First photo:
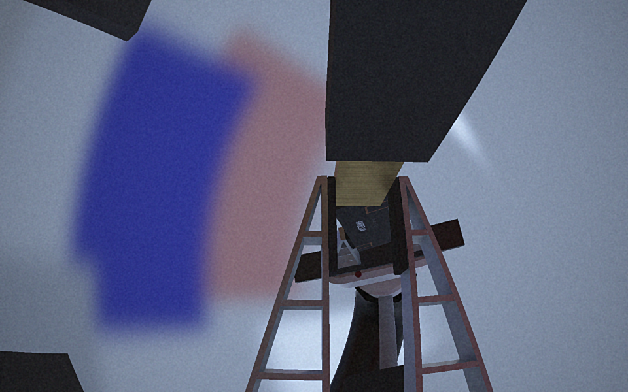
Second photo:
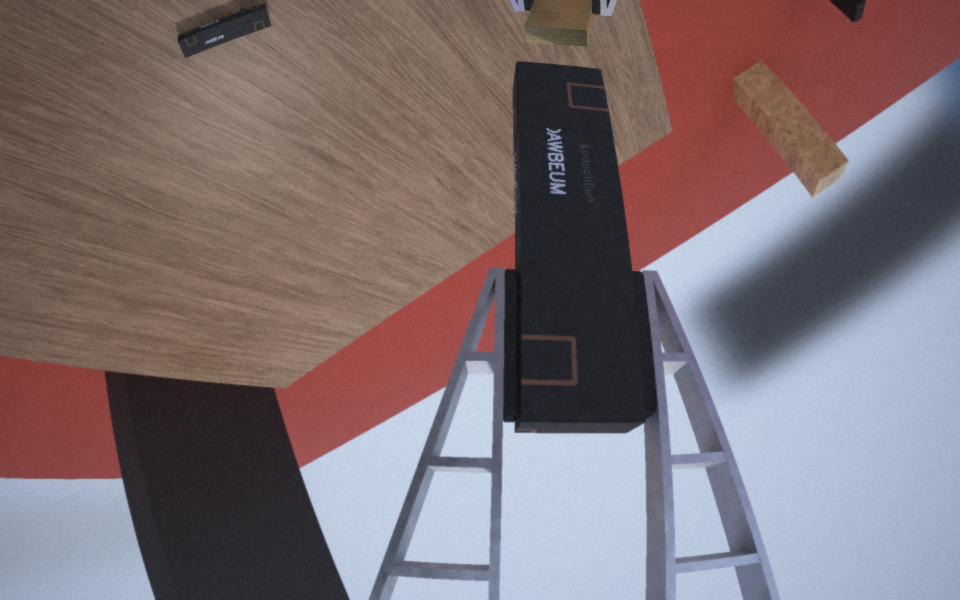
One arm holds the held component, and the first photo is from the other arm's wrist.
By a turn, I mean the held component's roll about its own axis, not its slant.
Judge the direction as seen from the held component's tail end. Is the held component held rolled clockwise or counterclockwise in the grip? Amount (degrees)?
clockwise, 4.1°
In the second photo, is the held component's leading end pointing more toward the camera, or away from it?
away
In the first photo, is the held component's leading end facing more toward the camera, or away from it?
toward
